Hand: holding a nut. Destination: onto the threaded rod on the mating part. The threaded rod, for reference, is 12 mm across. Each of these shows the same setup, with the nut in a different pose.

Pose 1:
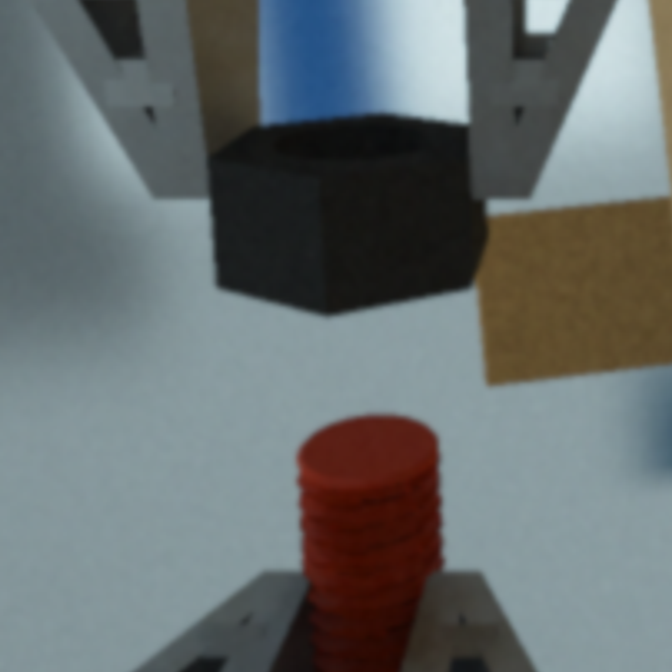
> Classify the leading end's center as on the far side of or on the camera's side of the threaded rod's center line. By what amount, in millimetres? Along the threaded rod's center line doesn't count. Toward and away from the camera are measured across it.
0.0 mm
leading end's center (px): (360, 265)
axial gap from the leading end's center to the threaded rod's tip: 15.5 mm

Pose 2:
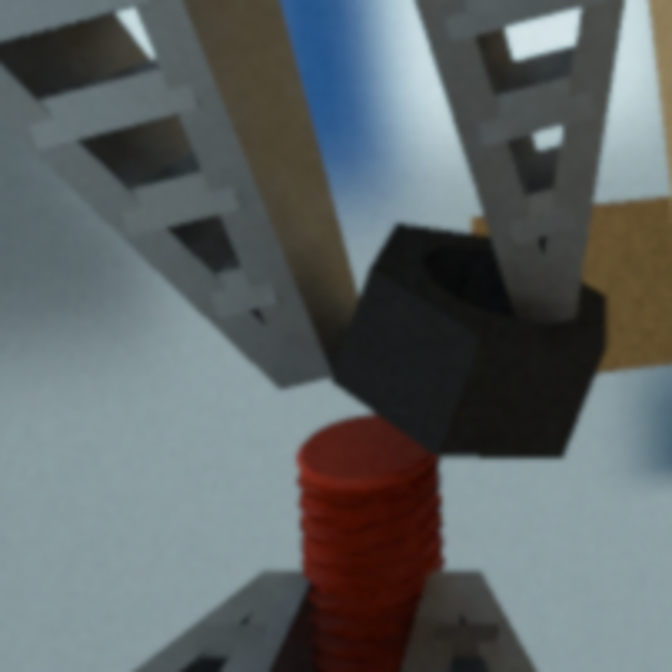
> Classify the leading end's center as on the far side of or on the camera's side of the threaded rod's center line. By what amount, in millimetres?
0.6 mm to the far side
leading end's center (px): (456, 390)
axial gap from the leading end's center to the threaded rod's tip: 3.8 mm

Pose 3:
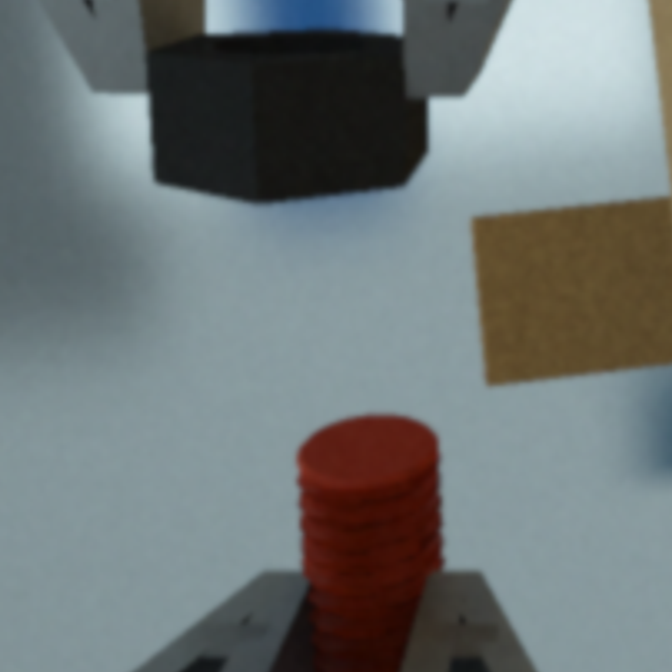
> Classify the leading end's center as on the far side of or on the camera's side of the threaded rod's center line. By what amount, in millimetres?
3.9 mm to the far side
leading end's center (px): (299, 169)
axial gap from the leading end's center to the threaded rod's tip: 22.7 mm

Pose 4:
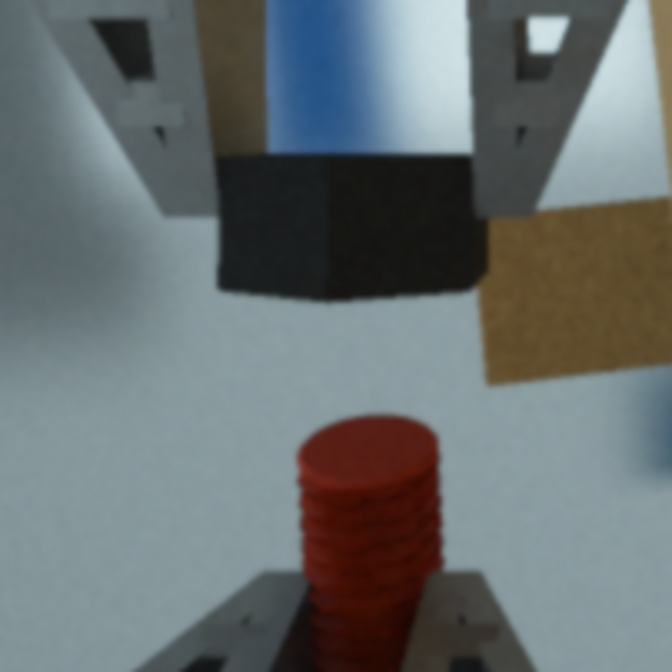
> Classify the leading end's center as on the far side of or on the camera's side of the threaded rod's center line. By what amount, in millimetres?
0.0 mm
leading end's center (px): (361, 283)
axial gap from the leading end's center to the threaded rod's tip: 14.0 mm
